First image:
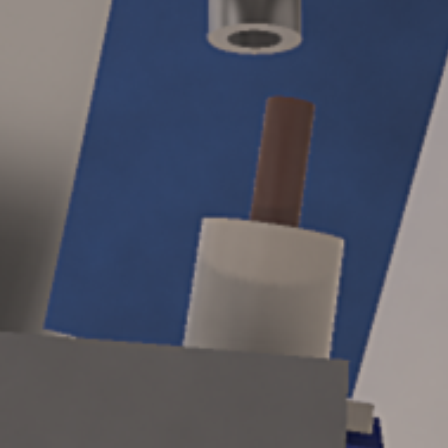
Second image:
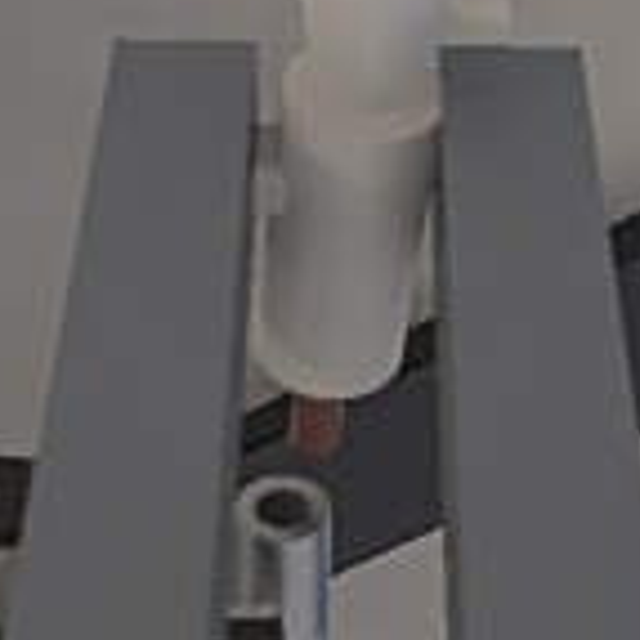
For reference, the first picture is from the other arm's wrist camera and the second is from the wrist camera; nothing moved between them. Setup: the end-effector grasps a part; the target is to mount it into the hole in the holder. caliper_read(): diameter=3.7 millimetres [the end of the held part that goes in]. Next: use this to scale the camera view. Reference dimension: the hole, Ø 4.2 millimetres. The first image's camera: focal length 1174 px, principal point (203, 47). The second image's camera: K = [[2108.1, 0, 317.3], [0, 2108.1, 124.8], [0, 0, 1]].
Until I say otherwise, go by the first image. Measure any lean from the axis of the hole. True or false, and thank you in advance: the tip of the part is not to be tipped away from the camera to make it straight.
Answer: False

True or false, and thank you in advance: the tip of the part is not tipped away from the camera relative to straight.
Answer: True

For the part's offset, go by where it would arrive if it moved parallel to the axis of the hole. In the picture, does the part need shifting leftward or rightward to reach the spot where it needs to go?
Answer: It needs shifting leftward.

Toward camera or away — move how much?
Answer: 2 mm toward the camera.

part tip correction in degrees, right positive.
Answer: -7.8

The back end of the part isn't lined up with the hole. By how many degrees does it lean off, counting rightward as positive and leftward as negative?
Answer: -7.8°

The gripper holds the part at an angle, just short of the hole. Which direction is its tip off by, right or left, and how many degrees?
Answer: Right, 7.8 degrees
